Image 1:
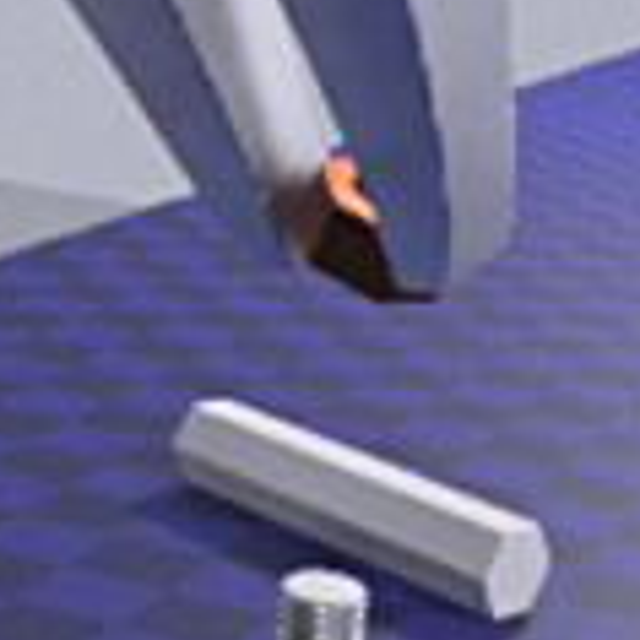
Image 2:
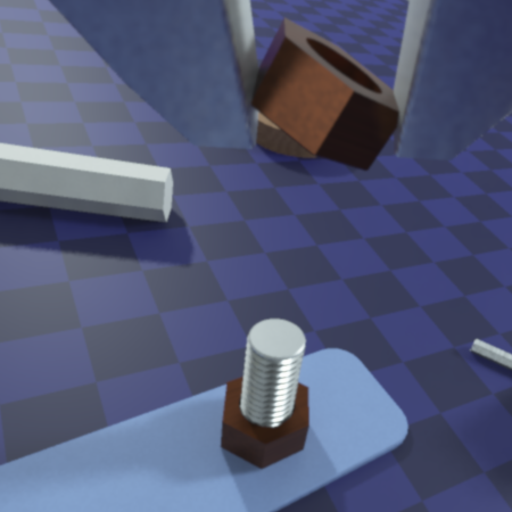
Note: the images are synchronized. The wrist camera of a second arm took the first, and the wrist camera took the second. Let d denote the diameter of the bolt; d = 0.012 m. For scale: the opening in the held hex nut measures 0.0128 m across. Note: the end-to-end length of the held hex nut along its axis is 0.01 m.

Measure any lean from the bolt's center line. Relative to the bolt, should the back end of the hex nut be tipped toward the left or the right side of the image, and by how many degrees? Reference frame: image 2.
Toward the left side, 21 degrees
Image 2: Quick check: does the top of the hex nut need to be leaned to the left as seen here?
Yes.
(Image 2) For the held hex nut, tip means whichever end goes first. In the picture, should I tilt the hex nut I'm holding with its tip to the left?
No
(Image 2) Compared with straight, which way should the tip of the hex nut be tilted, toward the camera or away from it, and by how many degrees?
Away from the camera, 6°
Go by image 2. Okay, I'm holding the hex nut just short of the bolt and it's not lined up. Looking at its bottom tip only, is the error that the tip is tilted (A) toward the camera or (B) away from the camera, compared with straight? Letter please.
A
